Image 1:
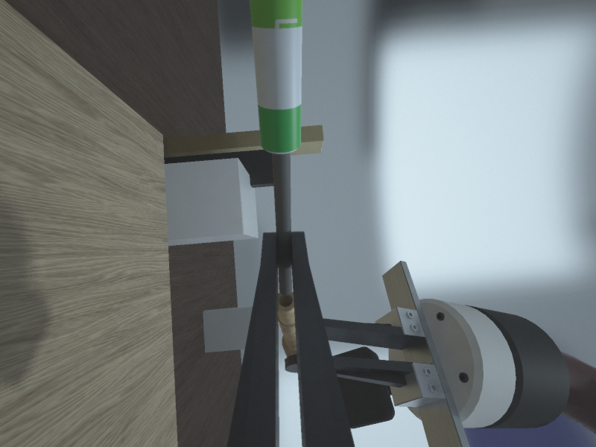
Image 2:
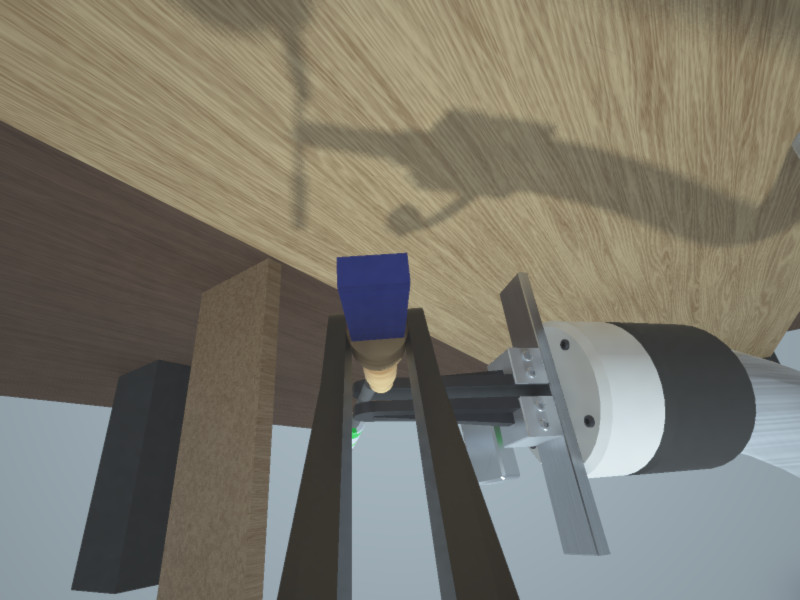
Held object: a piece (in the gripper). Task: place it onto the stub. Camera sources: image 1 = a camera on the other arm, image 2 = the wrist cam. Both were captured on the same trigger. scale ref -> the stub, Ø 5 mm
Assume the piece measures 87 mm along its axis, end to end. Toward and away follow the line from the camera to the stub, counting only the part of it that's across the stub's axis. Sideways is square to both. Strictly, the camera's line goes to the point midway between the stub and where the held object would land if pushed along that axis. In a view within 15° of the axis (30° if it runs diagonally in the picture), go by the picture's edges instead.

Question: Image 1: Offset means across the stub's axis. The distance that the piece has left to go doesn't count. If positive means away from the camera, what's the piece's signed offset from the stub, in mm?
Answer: -3.3 mm

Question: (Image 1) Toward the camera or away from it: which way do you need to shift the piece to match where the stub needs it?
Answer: Away

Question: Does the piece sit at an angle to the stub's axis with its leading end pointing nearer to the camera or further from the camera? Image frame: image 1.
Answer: Nearer

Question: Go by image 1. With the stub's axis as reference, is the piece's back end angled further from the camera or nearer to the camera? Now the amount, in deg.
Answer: Further, 11°
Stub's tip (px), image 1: (285, 290)
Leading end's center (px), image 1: (285, 300)
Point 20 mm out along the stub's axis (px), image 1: (286, 319)
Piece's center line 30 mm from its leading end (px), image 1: (293, 329)
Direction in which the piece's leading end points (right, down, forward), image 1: [-0.09, -0.65, -0.76]
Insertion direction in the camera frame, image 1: [0.00, -0.78, -0.62]
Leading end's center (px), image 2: (381, 380)
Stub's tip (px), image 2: (371, 383)
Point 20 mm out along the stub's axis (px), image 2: (380, 363)
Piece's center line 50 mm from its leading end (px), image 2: (378, 337)
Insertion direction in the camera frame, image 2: [-0.20, 0.50, 0.84]
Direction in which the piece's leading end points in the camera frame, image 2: [-0.03, 0.40, 0.92]
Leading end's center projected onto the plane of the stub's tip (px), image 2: (380, 382)
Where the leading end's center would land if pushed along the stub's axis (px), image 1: (285, 297)
